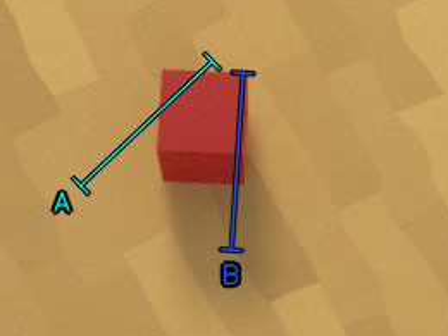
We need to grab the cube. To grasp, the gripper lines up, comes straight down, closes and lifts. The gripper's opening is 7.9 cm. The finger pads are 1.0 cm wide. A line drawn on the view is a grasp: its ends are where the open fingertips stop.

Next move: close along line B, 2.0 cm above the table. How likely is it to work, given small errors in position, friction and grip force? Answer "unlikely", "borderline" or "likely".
likely
